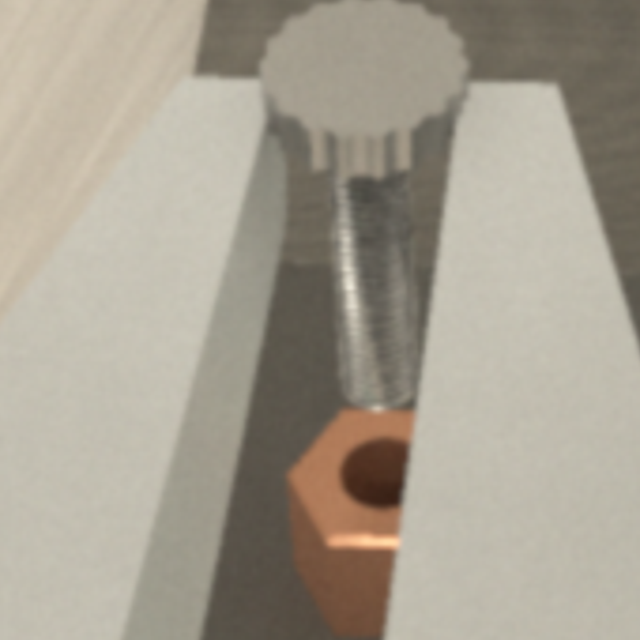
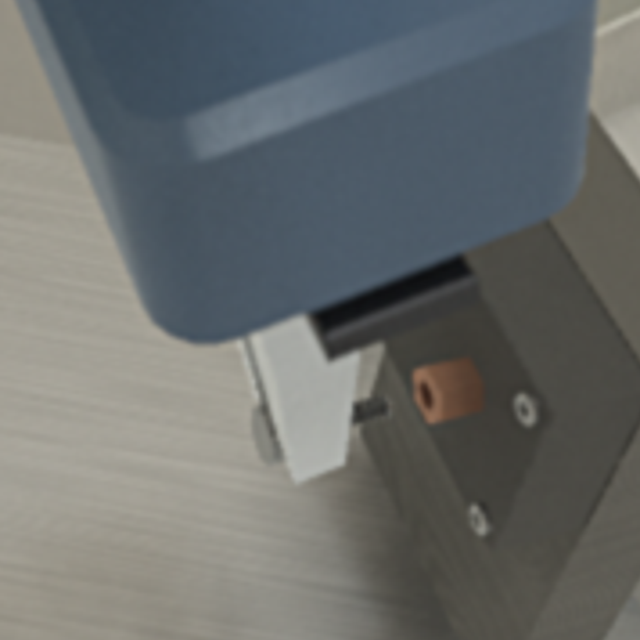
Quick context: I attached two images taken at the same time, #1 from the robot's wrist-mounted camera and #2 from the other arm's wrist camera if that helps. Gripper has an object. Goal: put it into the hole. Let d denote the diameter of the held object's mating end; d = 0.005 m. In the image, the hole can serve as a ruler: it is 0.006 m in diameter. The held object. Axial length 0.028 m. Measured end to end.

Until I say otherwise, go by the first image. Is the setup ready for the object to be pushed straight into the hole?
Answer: Yes. It's lined up and straight, so guide it straight in.
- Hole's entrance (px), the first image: (384, 472)
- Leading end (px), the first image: (379, 383)
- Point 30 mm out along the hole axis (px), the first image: (368, 154)
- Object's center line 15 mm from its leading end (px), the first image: (371, 221)
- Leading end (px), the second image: (386, 405)
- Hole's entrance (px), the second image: (426, 395)
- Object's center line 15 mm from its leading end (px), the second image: (320, 421)
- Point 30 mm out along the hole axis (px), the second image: (294, 428)
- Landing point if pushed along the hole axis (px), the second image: (426, 395)
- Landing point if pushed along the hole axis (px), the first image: (384, 472)
